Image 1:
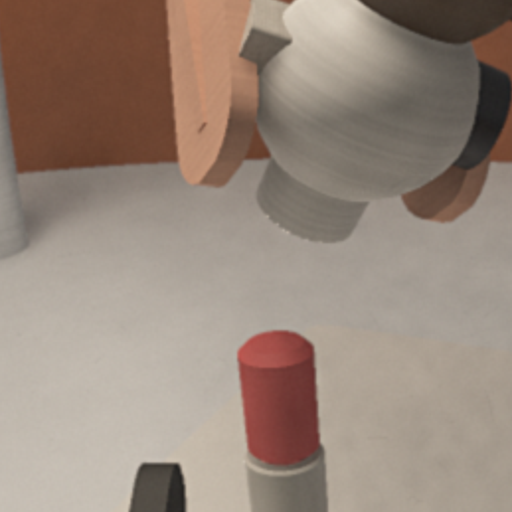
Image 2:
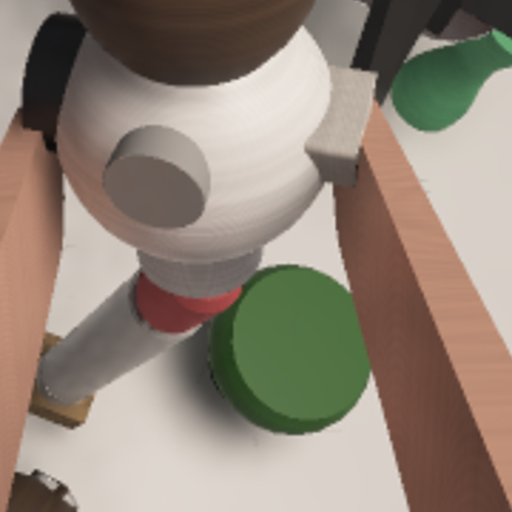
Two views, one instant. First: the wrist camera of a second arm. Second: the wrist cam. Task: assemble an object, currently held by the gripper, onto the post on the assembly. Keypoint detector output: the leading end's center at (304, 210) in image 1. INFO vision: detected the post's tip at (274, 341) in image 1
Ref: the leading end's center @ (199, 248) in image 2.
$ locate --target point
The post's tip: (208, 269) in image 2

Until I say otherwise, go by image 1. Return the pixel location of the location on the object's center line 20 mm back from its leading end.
(351, 116)

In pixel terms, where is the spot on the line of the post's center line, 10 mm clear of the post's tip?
(270, 289)

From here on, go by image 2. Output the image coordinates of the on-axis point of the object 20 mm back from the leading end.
(197, 150)

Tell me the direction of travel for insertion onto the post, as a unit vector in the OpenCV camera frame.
[-0.29, 0.33, 0.90]

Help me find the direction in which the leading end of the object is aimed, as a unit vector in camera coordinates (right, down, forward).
[0.02, 0.70, 0.71]

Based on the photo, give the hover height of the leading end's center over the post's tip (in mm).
22

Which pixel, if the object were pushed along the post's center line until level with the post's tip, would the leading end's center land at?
(159, 281)

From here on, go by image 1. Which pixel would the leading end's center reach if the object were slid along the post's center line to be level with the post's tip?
(311, 327)

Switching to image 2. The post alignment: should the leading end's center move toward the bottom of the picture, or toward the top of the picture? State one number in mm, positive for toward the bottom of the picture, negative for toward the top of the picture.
-3

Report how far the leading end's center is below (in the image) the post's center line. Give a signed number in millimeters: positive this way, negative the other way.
+3

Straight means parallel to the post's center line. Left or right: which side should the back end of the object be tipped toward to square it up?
Right

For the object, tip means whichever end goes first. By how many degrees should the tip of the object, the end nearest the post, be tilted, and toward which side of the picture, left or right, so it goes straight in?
16.4° to the left

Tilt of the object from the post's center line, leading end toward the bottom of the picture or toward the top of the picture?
Down

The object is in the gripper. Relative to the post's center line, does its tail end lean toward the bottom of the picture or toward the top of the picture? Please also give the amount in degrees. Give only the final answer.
24.8° up

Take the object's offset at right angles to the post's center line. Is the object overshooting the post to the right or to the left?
left

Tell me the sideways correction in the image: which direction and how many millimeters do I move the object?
Right, 8 mm

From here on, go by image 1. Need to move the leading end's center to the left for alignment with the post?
Yes

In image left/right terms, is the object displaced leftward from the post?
No
